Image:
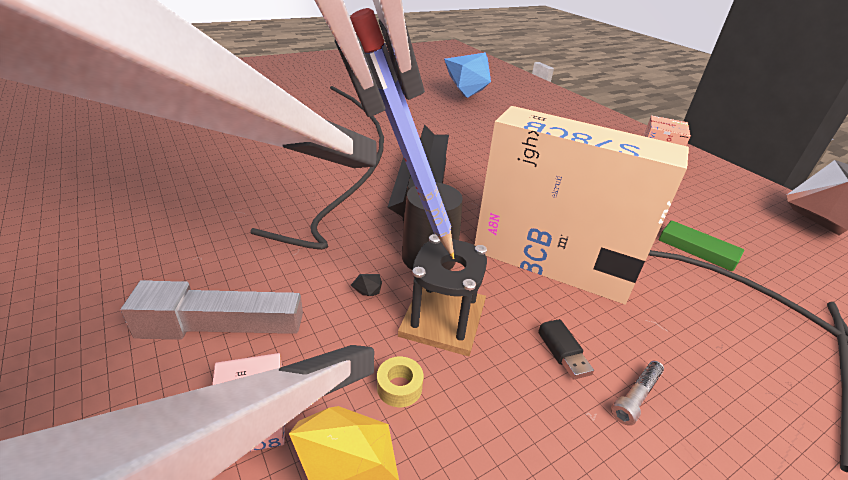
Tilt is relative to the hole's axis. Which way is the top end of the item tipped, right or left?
It's tipped left.
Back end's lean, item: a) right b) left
b
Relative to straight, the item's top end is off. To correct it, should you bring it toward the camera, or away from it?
away
